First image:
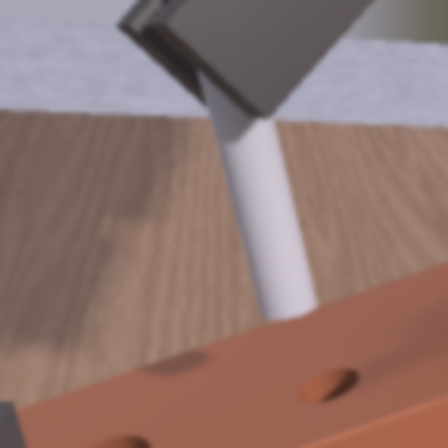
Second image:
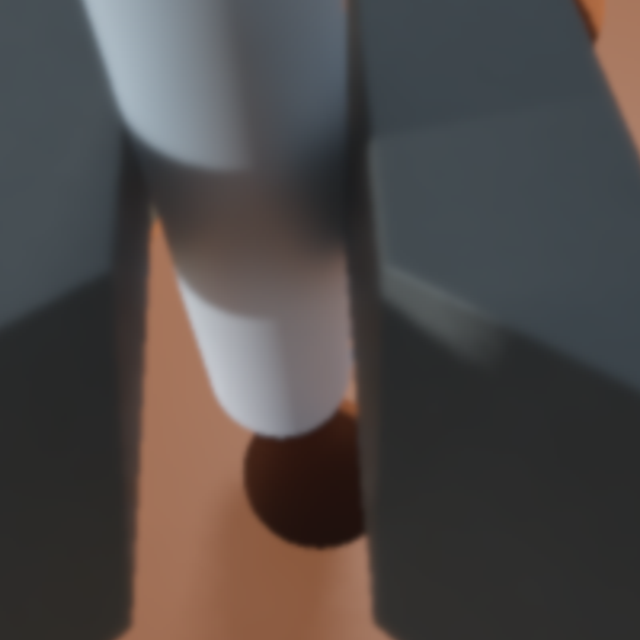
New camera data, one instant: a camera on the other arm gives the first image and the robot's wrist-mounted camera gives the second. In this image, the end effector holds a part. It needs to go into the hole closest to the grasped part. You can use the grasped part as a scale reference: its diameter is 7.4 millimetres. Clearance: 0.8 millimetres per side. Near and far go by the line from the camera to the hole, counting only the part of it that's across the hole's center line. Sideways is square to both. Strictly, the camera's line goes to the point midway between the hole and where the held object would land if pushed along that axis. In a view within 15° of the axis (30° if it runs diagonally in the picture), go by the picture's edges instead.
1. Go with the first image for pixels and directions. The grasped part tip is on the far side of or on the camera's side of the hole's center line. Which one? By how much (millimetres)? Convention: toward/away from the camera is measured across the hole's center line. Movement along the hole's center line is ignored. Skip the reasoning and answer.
camera's side, 1.7 mm
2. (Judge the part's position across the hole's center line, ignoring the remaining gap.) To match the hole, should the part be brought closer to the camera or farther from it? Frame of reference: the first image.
Farther
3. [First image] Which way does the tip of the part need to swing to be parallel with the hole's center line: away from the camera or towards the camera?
away
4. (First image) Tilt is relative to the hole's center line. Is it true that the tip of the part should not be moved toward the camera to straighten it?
Yes
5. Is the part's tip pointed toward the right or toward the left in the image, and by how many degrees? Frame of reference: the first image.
Toward the left, 8°
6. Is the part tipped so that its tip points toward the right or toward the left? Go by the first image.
Its tip points toward the left.
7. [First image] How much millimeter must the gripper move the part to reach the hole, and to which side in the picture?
1.0 mm to the right
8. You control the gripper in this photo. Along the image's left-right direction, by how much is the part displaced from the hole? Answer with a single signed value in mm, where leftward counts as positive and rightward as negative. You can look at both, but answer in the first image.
+1.0 mm
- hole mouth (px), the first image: [328, 386]
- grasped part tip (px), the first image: [288, 309]
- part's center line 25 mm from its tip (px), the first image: [242, 122]
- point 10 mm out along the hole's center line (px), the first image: [302, 323]
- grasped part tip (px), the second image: [280, 364]
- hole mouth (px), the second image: [320, 470]
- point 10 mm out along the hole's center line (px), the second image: [310, 410]
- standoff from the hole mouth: 13.3 mm
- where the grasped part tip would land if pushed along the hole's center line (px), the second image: [296, 448]
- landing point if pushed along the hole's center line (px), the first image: [324, 393]
